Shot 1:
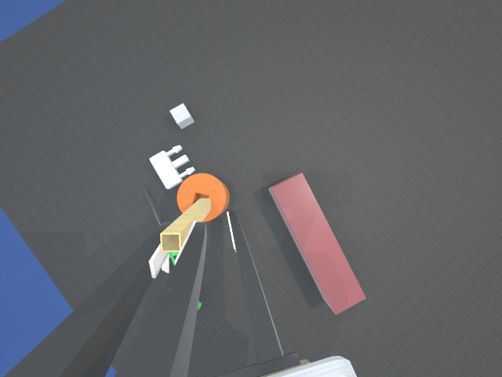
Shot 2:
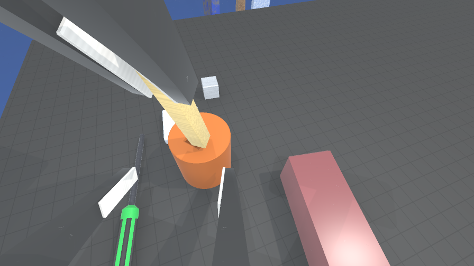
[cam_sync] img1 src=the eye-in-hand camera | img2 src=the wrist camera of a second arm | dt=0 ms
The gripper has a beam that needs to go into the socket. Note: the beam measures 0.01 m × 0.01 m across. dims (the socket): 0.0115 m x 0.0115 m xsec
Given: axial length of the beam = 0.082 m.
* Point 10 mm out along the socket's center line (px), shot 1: [198, 201]
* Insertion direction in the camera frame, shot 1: [-0.03, 0.07, 1.00]
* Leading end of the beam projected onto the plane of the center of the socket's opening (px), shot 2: [201, 143]
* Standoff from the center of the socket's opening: 4.2 mm
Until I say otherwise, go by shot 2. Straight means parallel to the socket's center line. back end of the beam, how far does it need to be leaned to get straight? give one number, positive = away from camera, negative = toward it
+9°
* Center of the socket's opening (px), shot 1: [200, 200]
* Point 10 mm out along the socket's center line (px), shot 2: [194, 129]
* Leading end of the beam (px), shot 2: [200, 139]
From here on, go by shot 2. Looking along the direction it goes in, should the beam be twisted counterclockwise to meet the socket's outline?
No.
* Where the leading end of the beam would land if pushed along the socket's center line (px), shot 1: [206, 204]
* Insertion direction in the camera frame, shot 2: [-0.03, 0.58, 0.81]
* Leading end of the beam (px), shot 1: [205, 204]
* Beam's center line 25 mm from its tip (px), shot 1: [198, 211]
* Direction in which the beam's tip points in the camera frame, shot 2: [0.06, 0.41, 0.91]
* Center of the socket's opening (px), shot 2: [196, 138]
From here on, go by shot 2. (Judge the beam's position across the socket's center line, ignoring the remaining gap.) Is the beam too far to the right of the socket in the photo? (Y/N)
Y
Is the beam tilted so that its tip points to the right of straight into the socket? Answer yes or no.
yes
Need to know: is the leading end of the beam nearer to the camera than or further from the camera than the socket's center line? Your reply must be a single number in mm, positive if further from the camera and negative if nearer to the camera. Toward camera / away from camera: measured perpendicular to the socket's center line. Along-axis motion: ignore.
-5.0
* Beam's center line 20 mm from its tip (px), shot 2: [192, 126]
